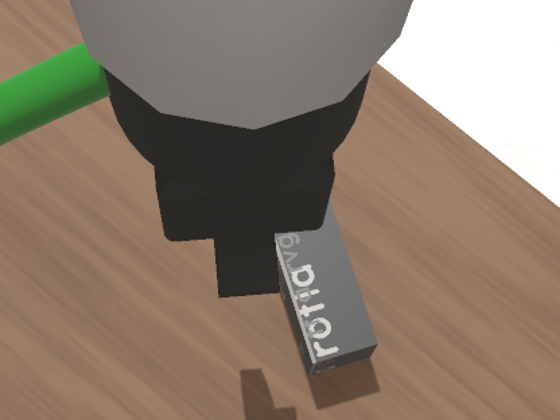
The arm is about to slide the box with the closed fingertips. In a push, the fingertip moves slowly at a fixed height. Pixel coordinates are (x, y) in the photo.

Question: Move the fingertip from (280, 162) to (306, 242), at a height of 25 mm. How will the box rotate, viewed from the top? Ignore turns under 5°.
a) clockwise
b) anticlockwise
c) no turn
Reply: c
